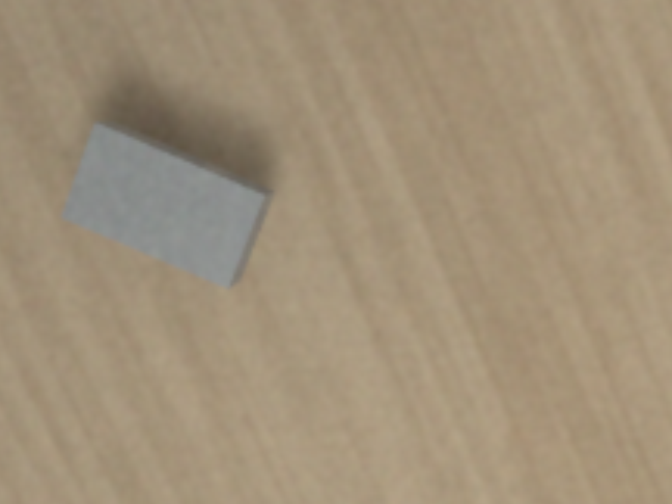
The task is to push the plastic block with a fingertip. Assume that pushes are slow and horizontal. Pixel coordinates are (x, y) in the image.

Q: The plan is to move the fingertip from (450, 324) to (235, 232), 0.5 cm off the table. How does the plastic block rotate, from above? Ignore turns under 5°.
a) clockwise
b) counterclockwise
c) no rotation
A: c

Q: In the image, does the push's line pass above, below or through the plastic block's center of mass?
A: Through it

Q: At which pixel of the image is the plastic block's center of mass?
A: (170, 204)

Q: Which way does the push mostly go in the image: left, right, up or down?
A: left
